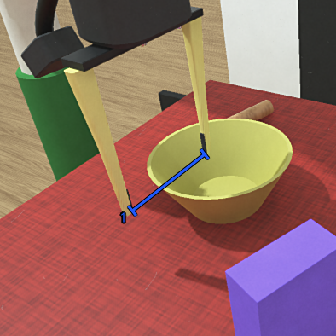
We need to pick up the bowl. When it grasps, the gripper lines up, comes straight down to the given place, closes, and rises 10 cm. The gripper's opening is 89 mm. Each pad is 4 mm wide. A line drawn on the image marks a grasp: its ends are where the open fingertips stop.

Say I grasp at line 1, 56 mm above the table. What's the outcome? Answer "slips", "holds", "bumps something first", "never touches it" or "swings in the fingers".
never touches it
